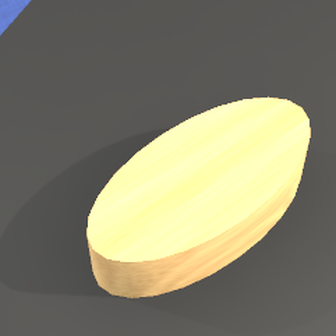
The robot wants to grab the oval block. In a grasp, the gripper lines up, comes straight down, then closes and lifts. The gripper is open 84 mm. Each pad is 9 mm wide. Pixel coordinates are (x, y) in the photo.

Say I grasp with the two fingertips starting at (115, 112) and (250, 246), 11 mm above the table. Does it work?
Yes
